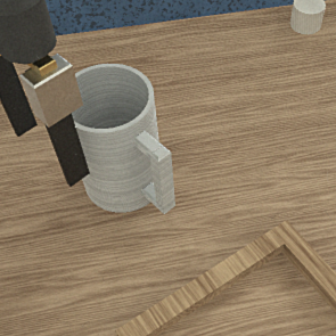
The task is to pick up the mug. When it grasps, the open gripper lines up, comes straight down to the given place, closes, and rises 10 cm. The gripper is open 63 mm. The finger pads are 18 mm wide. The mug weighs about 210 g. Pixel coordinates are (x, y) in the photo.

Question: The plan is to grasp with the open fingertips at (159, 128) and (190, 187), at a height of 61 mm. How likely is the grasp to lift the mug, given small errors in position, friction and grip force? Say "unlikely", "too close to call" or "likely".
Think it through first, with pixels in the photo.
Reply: Way in: a finger hits the mug at (148, 91).
Answer: unlikely
